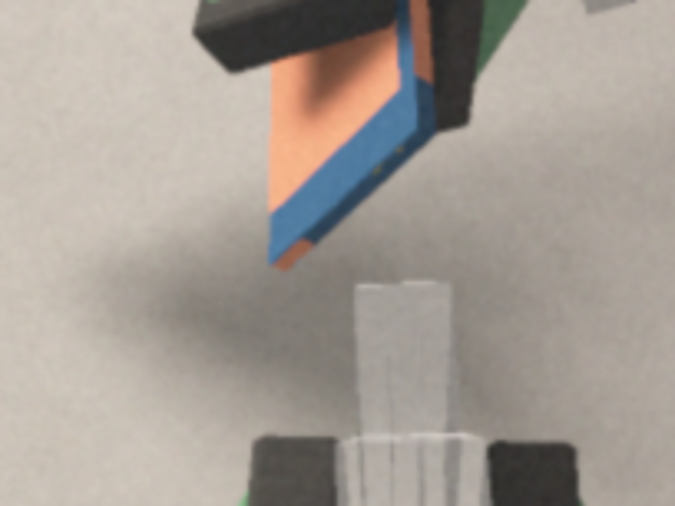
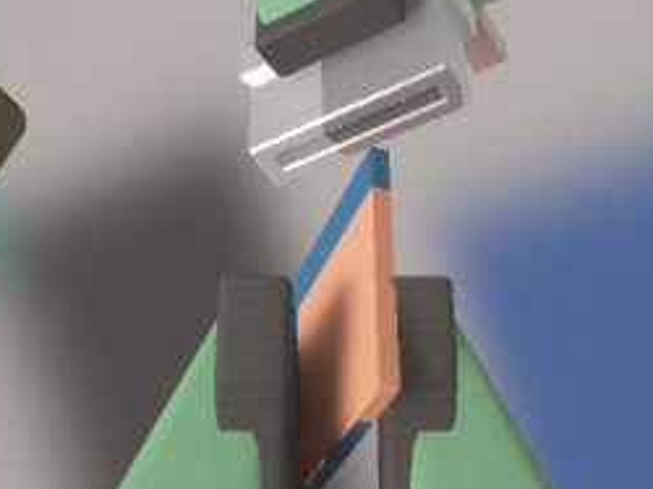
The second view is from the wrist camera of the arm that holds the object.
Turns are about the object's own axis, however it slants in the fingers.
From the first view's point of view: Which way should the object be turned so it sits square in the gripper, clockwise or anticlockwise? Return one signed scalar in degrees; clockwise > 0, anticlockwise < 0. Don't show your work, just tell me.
23

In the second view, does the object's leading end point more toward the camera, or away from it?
Away

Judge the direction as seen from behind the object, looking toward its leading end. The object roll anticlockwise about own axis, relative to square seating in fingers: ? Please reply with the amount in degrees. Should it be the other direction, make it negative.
-23

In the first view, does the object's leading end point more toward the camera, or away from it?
Toward
